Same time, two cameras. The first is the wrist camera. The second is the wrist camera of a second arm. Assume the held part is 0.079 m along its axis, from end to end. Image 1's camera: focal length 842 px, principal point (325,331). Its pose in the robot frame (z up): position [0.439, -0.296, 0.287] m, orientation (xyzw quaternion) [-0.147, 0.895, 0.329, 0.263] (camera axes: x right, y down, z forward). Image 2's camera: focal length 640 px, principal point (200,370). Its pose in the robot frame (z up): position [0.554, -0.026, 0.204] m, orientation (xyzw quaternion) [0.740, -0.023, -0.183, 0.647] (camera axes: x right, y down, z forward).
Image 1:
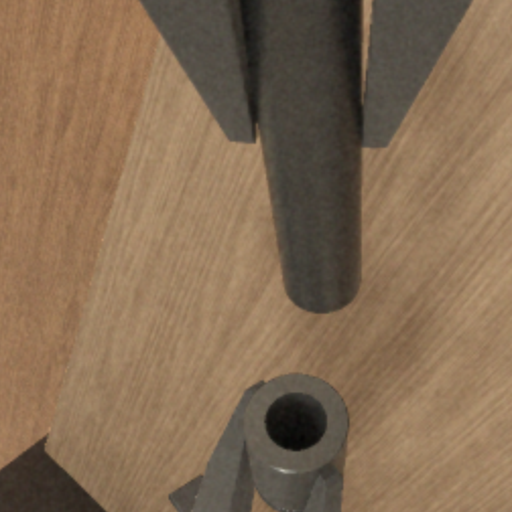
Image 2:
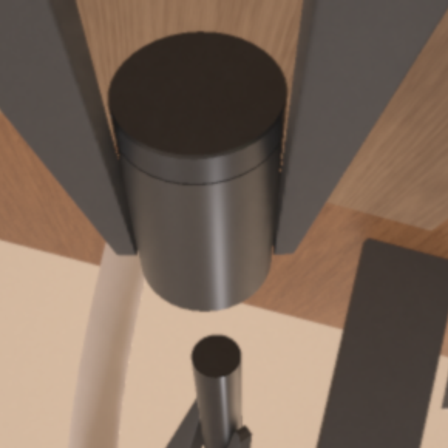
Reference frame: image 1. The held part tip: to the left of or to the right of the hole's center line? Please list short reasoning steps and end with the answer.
Tip at (322,279), hole at (295,421)
Gap along the axis ≈ 57.7 mm
Pushed straight in, it lands at (320,399)
Its miss has a component of 24.5 px right
Scale that way ≈ 4.09 px/mm
Offset = 24.5 / 4.09 = 6.0 mm
Answer: Right
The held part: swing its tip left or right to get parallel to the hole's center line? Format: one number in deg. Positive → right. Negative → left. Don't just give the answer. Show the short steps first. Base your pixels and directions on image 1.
Tip at (322,279)
50 mm back along its center line: (307,89)
If it were straight, that would be at (325,85)
The difference has a component of 17.9 px left
At about 7.58 px/mm, that's 17.9 / 7.58 = 2.4 mm
Its rear end leans asin(2.4 / 50) = 3° that way, so its tip points right
Answer: -3
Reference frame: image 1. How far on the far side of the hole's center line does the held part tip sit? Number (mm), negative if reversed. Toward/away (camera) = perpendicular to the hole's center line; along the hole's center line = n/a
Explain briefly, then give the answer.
Image 1: tip at (322,279), hole at (295,421)
Image 2: tip at (216,355), hole at (206,257)
Let g be the gap along the axis, d the offset away from image 1's camera, and s the offset to the right in image 1
s ≈ 6.0 mm
In image 1 it looks 25.9 mm out along the axis: 0.36 g + 0.93 d - 0.04 s = 25.9
In image 2 it looks 27.8 mm out along the axis: 0.59 g - 0.44 d - 0.67 s = 27.8
Solving: g = 58.1 mm, d = 5.6 mm
Answer: 5.6
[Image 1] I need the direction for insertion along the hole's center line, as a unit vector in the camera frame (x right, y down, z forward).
[-0.01, 0.46, 0.89]
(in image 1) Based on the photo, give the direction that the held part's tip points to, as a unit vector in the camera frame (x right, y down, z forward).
[0.04, 0.45, 0.89]
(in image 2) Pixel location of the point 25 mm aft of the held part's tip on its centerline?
(219,395)
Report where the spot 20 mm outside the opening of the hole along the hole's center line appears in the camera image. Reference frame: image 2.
(208,310)
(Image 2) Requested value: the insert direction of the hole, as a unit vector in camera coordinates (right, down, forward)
[-0.04, -0.44, -0.90]
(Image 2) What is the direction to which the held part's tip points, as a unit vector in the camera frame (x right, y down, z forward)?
[-0.06, -0.48, -0.87]
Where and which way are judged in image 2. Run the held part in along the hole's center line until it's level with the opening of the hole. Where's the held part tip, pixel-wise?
(211,224)
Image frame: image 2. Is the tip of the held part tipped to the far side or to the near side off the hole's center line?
Far side
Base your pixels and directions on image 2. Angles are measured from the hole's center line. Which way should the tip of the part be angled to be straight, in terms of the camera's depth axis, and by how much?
Toward the camera, 3°
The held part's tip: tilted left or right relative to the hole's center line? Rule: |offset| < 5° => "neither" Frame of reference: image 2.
neither
